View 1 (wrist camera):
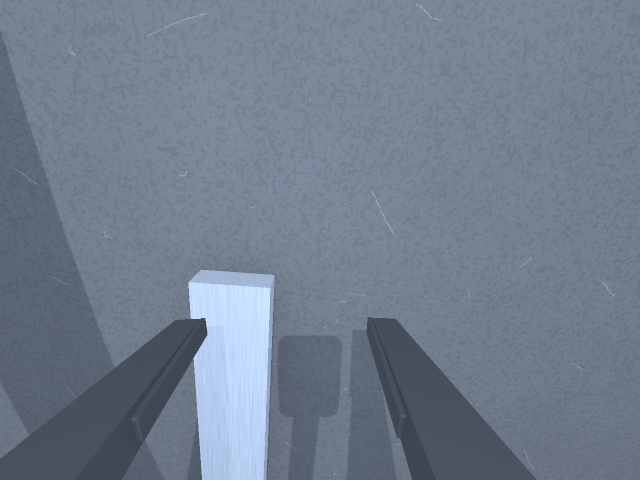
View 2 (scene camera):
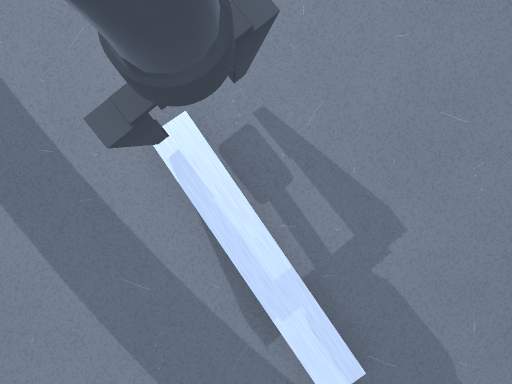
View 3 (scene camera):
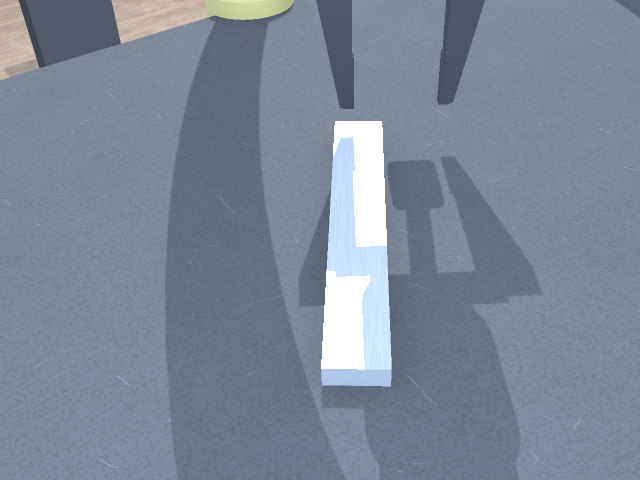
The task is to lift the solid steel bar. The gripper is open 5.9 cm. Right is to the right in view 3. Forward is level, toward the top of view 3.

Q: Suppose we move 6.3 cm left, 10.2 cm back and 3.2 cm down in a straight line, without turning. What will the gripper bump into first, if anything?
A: The solid steel bar
